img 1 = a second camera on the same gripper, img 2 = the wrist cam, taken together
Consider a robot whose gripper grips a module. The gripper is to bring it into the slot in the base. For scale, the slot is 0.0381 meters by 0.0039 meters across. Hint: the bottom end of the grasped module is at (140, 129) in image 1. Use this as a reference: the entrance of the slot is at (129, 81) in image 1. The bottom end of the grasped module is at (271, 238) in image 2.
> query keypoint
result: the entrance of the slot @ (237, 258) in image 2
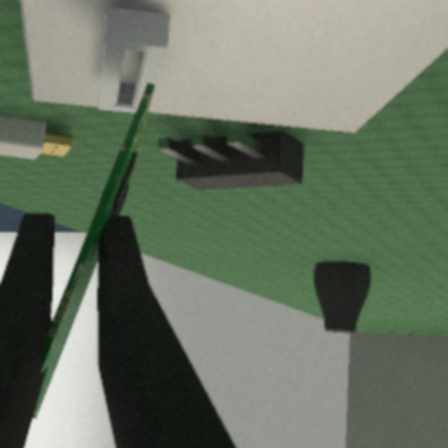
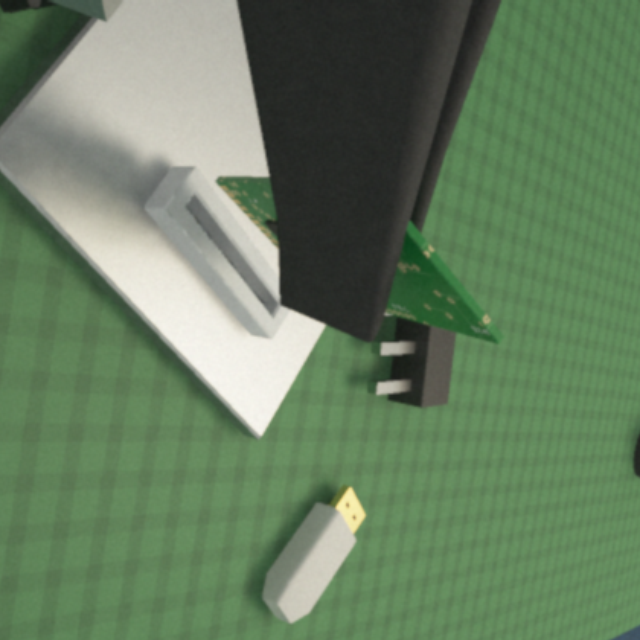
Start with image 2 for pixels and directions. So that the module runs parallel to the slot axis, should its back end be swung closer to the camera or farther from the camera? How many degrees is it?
22 deg farther
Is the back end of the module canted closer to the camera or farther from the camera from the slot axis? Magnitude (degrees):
22 deg closer
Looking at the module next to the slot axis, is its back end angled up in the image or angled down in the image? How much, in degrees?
3 deg down
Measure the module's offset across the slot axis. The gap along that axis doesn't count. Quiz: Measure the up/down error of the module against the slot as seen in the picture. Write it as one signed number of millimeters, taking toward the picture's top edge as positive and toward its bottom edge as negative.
+5.2 mm
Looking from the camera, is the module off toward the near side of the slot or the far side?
Near side
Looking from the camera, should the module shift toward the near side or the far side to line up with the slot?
Far side
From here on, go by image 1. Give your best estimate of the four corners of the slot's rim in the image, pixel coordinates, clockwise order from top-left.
(125, 50), (144, 52), (132, 107), (116, 106)
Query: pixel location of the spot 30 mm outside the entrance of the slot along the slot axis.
(117, 215)
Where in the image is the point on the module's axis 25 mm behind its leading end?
(101, 228)
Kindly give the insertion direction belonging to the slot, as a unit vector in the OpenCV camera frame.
[0.08, -0.98, 0.20]
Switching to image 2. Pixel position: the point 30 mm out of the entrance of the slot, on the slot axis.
(340, 269)
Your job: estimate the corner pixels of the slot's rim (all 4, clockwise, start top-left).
(196, 193), (280, 303), (273, 316), (187, 207)
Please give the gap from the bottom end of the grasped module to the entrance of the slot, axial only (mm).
11.8
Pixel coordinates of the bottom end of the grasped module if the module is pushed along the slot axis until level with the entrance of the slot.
(233, 235)
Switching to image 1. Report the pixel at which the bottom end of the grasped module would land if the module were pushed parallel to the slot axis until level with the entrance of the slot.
(144, 76)
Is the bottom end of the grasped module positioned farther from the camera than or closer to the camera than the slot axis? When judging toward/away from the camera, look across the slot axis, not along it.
closer
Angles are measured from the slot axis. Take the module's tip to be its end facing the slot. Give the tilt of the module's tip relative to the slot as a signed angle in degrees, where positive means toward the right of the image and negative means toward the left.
+15°
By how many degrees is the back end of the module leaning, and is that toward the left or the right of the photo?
15°, toward the left.
